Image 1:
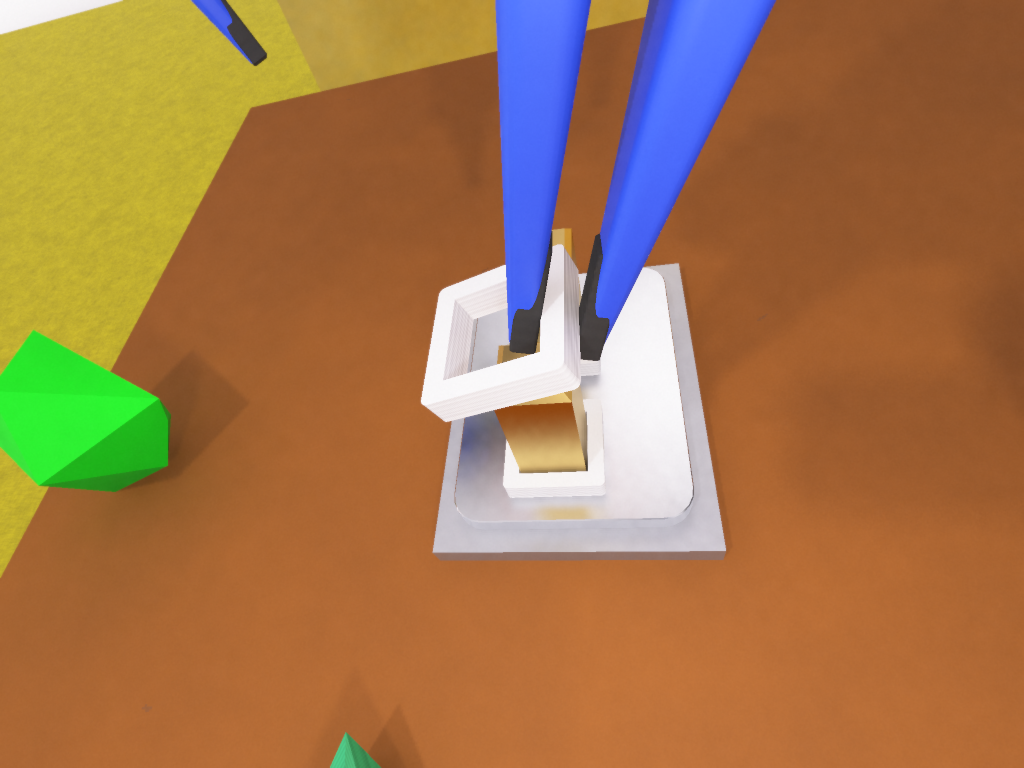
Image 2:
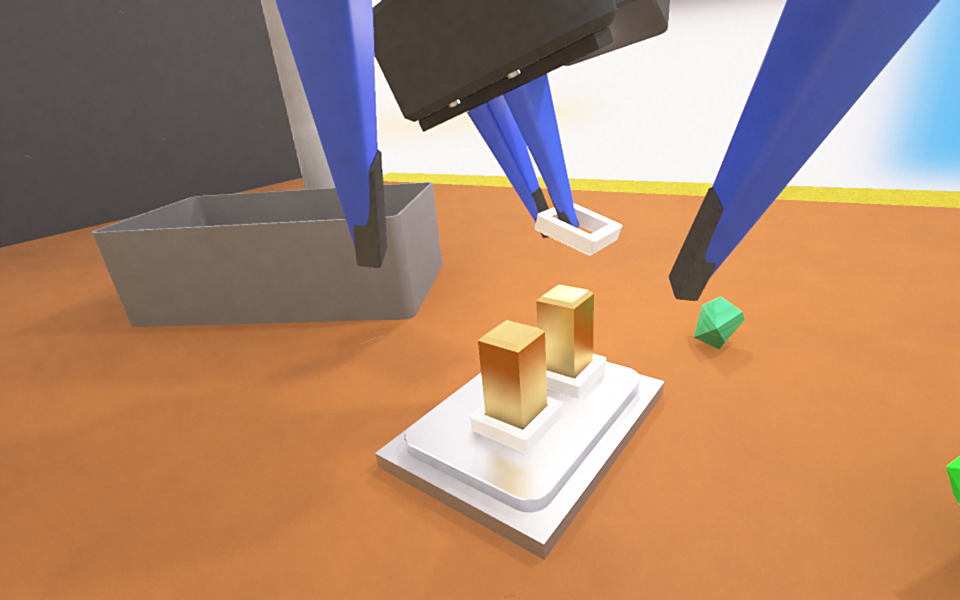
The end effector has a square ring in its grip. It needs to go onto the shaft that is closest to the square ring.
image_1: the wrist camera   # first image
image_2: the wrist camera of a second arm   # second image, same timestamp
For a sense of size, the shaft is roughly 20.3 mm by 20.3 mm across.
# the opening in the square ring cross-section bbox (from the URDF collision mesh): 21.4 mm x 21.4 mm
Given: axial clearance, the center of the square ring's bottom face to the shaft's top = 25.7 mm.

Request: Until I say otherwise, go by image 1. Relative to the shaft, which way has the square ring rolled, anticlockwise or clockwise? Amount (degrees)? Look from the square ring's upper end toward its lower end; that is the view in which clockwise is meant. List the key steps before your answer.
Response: Across its lower end, its midline runs from [451, 362] to [580, 322]
Matched to the shaft, that would run from [451, 362] to [580, 322]
So it's rolled about 0°
So: 0°
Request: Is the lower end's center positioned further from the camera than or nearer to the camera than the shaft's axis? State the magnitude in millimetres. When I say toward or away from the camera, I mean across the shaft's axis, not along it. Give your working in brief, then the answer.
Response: Image 1: lower end at [511, 343], shaft at [532, 367]
Image 2: lower end at [576, 234], shaft at [565, 293]
Let g be the gap along the axis, d the offset away from image 1's camera, and s the offset to the right in image 1
s ≈ -2.9 mm
In image 1 it looks 5.9 mm out along the axis: 0.62 g + 0.78 d + 0.01 s = 5.9
In image 2 it looks 28.2 mm out along the axis: 0.92 g - 0.38 d + 0.09 s = 28.2
Solving: g = 25.7 mm, d = -12.8 mm
So: 12.8 mm nearer
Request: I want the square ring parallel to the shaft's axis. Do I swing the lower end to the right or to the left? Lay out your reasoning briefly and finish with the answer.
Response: Lower end at [511, 343]
10 mm back along its center line: [486, 315]
If it were straight, that would be at [501, 311]
The difference has a component of 15.6 px to the left
At about 5.14 px/mm, that's 15.6 / 5.14 = 3.0 mm
Its upper end leans asin(3.0 / 10) = 17° that way, so its lower end points to the right
So: left
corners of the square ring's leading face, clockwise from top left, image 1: [458, 309], [578, 266], [581, 388], [442, 423]
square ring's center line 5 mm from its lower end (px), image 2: [579, 225]
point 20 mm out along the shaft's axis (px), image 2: [564, 253]
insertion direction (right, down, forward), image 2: [0.08, 0.91, 0.41]
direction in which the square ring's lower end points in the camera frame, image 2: [-0.19, 0.81, 0.55]
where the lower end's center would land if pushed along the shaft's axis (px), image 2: [576, 283]
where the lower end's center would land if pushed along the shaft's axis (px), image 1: [533, 409]
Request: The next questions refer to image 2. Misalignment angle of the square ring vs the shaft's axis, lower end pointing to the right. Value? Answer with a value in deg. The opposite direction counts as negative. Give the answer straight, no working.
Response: -16
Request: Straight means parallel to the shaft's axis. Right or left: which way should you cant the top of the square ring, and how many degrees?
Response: Left, 16 degrees
